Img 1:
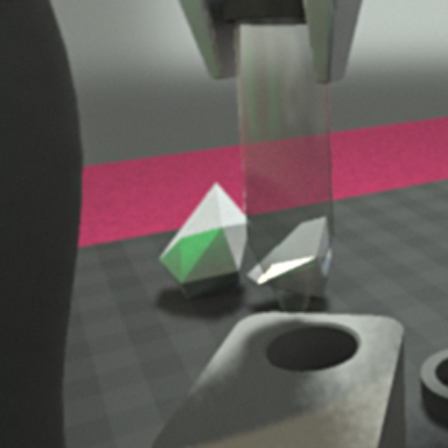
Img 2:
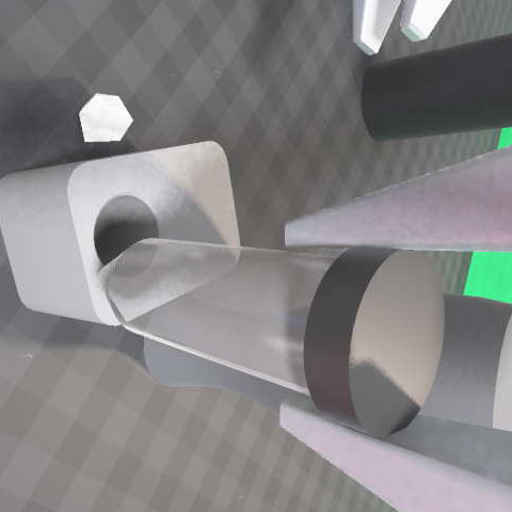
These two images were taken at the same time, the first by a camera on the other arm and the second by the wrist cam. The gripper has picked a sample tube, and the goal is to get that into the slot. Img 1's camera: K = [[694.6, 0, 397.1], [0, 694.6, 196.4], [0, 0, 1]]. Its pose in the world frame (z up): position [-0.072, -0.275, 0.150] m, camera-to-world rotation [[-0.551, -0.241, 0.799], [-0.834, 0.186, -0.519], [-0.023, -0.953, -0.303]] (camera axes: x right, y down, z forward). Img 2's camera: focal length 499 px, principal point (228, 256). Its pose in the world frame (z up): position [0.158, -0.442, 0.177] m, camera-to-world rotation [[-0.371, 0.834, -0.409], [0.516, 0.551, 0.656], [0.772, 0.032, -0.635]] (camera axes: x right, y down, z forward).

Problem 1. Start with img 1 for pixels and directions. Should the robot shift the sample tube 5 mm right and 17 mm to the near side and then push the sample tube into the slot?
Not yet. Tilt the sample tube's tail end 8° to the near side, pivoting on its tip. Then make that move, and slide it straight in.
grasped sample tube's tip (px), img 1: (294, 310)
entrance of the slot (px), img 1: (312, 345)
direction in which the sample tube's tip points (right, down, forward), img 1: [0.02, 0.98, 0.17]
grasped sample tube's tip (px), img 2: (107, 276)
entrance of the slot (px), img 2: (130, 236)
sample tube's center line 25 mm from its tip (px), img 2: (154, 286)
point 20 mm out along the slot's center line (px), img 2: (172, 236)
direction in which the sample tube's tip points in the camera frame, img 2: [-0.68, -0.08, 0.72]
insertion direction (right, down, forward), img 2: [-0.77, -0.03, 0.63]
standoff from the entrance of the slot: 4 mm
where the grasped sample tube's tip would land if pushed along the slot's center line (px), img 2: (100, 275)
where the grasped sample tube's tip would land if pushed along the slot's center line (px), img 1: (295, 320)

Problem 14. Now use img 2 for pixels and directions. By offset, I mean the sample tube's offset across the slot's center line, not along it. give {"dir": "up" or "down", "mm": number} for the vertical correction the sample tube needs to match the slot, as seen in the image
{"dir": "up", "mm": 13}

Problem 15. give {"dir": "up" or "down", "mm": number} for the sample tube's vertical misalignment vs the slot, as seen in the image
{"dir": "down", "mm": 13}

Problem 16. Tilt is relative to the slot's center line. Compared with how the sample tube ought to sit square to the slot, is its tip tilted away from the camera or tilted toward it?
Away from the camera

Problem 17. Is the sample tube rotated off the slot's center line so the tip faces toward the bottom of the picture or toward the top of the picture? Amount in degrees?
3° up

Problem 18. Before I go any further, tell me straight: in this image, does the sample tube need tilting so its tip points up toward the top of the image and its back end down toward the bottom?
No
